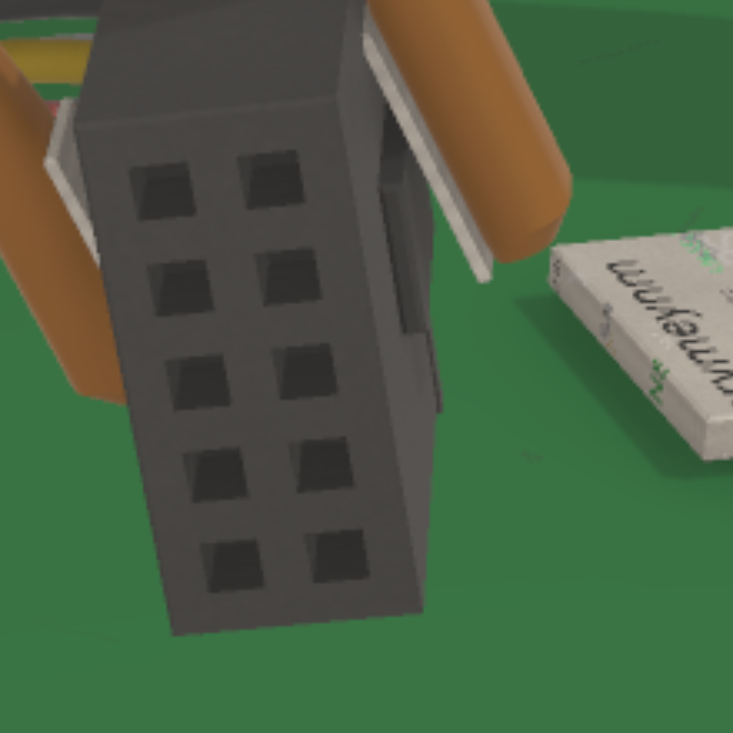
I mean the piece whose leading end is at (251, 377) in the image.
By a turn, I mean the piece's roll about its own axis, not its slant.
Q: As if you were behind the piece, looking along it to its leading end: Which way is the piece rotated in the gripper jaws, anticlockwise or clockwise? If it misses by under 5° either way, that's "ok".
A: Anticlockwise

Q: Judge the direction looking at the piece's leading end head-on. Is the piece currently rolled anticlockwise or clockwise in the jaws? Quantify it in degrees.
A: 16° clockwise
